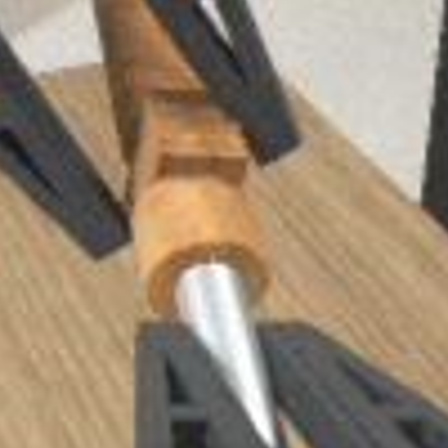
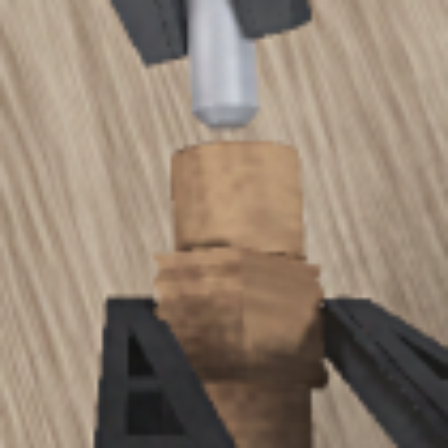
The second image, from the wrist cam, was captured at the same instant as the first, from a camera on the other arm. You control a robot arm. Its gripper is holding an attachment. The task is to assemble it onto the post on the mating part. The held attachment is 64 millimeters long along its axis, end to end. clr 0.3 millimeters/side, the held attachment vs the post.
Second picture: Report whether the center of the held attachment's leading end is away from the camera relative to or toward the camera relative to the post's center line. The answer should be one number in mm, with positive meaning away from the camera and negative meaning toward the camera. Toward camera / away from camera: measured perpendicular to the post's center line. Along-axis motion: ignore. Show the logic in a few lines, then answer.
The second picture: leading end at (233, 154), post at (226, 126)
The first picture: leading end at (207, 286), post at (205, 276)
Let g be the gap along the axis, d the offset away from the second picture's camera, and s the offset to the right in the second picture
s ≈ 0.6 mm
In the second picture it looks 3.4 mm out along the axis: 0.97 g + 0.24 d = 3.4
In the first picture it looks -1.2 mm out along the axis: 0.72 g - 0.69 d - 0.08 s = -1.2
Solving: g = 2.5 mm, d = 4.2 mm
Answer: 4.2
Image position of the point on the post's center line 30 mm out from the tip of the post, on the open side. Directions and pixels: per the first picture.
(164, 119)
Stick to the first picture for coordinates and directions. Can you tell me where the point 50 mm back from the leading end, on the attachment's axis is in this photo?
(148, 45)
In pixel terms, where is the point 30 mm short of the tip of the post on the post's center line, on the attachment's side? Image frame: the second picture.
(243, 387)
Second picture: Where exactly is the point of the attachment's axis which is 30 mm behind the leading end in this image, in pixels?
(247, 412)
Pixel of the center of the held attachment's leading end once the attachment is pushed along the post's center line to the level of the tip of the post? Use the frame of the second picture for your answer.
(232, 134)
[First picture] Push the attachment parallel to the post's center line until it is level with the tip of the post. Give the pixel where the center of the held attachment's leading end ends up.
(211, 301)
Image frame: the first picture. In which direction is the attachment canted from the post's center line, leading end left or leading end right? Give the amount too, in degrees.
left, 1 degree
